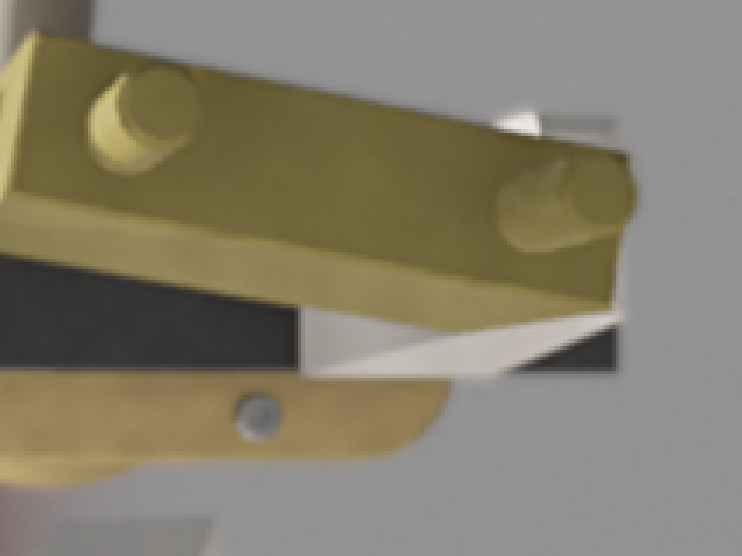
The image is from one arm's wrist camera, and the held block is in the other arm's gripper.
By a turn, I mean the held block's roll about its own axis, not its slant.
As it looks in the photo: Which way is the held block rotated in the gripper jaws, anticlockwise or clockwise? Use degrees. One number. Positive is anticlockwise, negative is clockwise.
-9
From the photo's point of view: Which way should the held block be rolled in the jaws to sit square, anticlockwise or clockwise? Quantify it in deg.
9° anticlockwise
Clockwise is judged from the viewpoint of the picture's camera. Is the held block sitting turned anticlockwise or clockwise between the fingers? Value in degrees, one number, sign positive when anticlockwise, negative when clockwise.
-9
